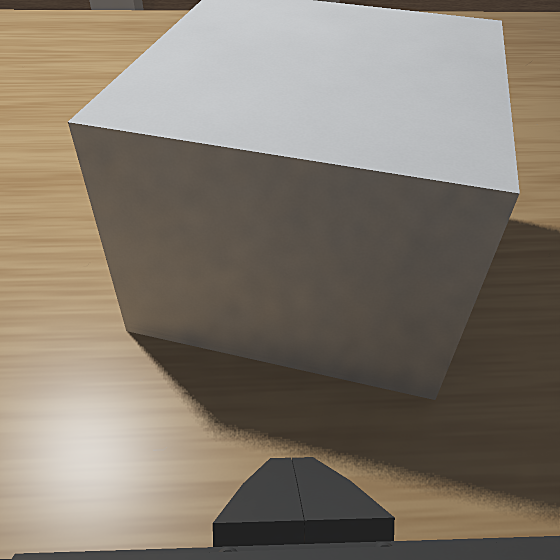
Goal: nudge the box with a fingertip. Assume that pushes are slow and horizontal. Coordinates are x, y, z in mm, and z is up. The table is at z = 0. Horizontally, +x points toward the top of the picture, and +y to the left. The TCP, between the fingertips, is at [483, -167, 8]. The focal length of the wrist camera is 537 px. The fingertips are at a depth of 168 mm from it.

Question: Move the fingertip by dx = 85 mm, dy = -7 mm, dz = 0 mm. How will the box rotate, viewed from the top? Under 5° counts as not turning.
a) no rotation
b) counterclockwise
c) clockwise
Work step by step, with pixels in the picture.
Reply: The push goes from [291, 478] to [304, 285].
In the picture, it goes mostly up.
The center of mass is at [314, 175]. Projected to the push's height, it's at [308, 246].
The push's line passes through the center of mass.
Pushing up, through the center of mass, slides it with almost no turn.
Answer: a
